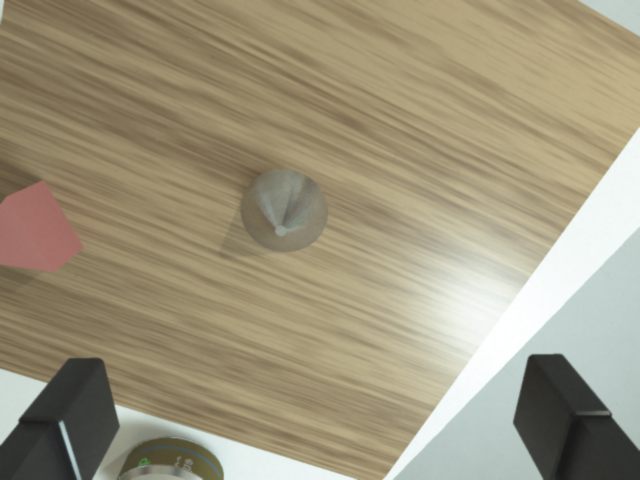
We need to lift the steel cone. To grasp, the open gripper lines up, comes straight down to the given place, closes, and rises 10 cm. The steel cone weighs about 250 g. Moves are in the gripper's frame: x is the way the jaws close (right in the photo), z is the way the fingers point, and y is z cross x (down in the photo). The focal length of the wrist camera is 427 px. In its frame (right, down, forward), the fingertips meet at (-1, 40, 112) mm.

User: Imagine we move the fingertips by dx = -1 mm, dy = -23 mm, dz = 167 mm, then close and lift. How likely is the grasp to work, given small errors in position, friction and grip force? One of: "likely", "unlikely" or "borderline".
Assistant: unlikely
